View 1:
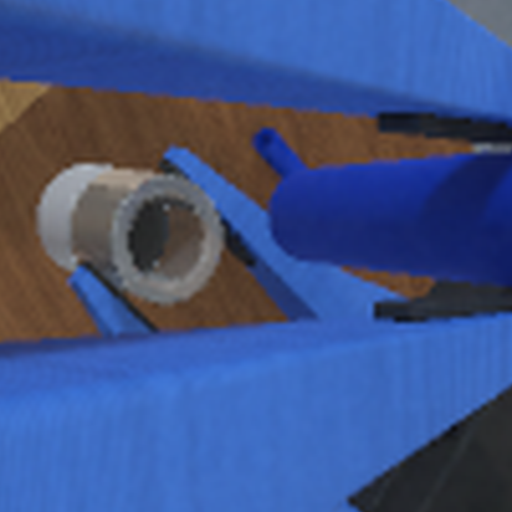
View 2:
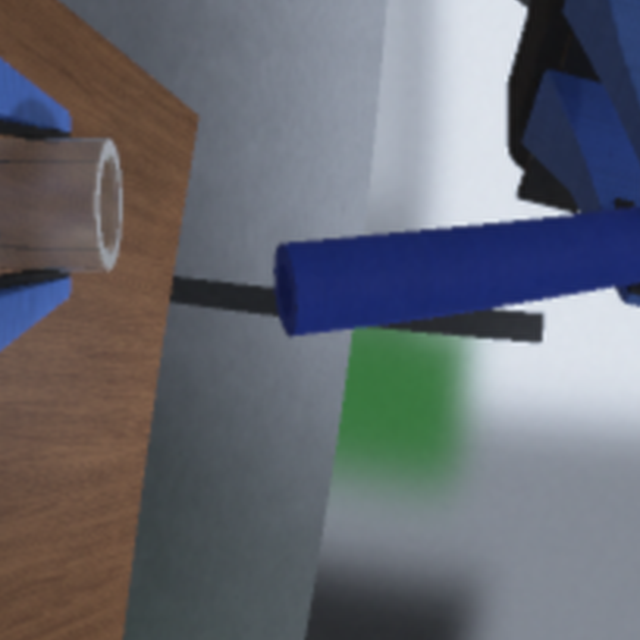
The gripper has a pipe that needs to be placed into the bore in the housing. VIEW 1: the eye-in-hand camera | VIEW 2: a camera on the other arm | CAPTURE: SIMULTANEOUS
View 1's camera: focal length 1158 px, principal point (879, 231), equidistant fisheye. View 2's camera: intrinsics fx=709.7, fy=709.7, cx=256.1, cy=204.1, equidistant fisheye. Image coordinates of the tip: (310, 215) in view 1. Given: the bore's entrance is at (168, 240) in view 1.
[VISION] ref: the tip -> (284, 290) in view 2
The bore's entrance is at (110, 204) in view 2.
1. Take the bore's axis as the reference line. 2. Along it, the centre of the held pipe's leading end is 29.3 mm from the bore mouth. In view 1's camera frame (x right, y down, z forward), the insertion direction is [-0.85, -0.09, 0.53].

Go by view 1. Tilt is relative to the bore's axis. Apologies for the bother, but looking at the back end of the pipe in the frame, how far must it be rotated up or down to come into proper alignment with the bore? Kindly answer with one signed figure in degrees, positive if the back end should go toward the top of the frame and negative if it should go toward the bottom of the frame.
-2°

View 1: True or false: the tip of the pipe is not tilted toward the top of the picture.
True

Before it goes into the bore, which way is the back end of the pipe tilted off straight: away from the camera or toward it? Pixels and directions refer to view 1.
The back end is tilted 12° toward the camera.

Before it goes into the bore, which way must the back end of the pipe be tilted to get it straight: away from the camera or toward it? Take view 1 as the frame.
The back end must be tilted 12° away from the camera.

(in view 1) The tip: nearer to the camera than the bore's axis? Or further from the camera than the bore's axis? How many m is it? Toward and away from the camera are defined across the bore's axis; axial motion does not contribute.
0.0121 m further

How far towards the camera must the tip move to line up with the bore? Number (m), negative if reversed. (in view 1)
0.0121

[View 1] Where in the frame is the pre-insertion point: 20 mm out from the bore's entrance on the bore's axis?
(213, 251)

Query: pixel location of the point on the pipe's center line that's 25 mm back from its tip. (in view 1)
(363, 216)

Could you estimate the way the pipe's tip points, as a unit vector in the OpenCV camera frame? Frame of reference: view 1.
[-0.73, -0.02, 0.69]

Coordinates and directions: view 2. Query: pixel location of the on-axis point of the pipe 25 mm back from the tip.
(426, 273)

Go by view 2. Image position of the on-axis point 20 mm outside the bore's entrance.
(227, 204)

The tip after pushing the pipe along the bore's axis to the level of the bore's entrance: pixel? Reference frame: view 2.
(103, 288)

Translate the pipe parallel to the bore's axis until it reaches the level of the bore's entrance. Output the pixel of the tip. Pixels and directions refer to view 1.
(234, 203)

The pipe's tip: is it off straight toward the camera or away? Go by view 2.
Toward, by 11°.
